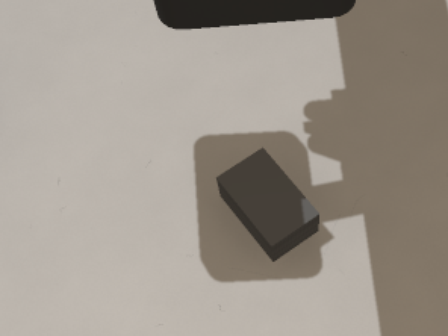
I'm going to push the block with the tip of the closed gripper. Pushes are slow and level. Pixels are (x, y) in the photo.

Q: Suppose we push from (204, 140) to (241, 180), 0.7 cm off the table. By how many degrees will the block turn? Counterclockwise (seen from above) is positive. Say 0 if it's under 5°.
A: 0
